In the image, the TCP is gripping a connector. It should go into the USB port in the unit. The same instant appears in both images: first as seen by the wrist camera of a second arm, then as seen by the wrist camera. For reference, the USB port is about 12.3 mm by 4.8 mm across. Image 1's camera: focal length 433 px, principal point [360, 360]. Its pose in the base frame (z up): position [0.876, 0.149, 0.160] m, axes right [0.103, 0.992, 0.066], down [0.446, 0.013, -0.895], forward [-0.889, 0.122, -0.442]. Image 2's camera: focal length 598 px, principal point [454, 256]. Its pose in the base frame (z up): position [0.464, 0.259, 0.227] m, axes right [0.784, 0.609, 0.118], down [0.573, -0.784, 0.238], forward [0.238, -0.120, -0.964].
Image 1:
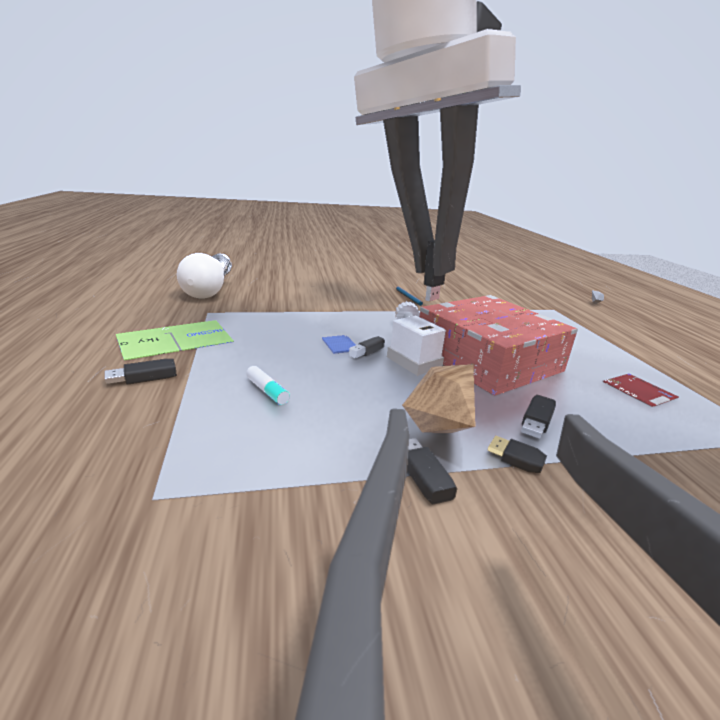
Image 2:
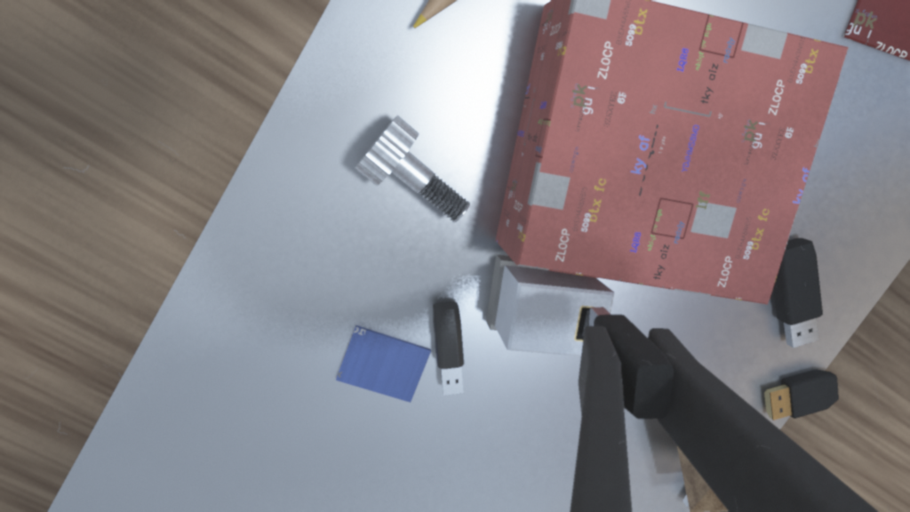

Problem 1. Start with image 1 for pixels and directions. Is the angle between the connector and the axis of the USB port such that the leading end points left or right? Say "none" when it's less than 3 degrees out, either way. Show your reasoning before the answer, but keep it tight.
Leading end at [432, 299]
10 mm back along its center line: [433, 287]
If it were straight, that would be at [434, 287]
The difference has a component of 0.5 px left
At about 1.3 px/mm, that's 0.5 / 1.3 = 0.4 mm
Its back end leans asin(0.4 / 10) = 2° that way, so its leading end points right
Final answer: none

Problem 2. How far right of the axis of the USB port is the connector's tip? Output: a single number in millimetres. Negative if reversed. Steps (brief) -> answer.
Leading end at [432, 299], USB port at [426, 328]
Gap along the axis ≈ 21.1 mm
Pushed straight in, it lands at [428, 324]
Its miss has a component of 1.5 px right
Scale that way ≈ 1.26 px/mm
Offset = 1.5 / 1.26 = 1.2 mm
Final answer: 1.2

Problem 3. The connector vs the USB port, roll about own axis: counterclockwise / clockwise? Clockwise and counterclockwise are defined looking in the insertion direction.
Counterclockwise

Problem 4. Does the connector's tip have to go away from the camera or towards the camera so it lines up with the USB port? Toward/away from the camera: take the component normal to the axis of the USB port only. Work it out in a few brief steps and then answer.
Image 1: leading end at [432, 299], USB port at [426, 328]
Image 2: leading end at [595, 324], USB port at [584, 323]
Let g be the gap along the axis, d the offset away from image 1's camera, and s the offset to the right in image 1
s ≈ 1.2 mm
In image 1 it looks 22.8 mm out along the axis: 0.93 g + 0.36 d = 22.8
In image 2 it looks 2.4 mm out along the axis: 0.47 g - 0.88 d + 0.12 s = 2.4
Solving: g = 21.1 mm, d = 8.7 mm
Final answer: Towards
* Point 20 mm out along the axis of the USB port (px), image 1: [430, 304]
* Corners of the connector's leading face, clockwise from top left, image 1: [425, 300], [434, 297], [439, 298], [429, 301]
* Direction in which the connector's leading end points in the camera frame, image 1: [-0.03, 0.90, 0.43]
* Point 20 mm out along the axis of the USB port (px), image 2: [605, 345]
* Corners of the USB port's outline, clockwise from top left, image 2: [581, 306], [594, 308], [588, 340], [575, 339]
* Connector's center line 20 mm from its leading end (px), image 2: [617, 350]
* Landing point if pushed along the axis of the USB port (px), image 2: [574, 303]
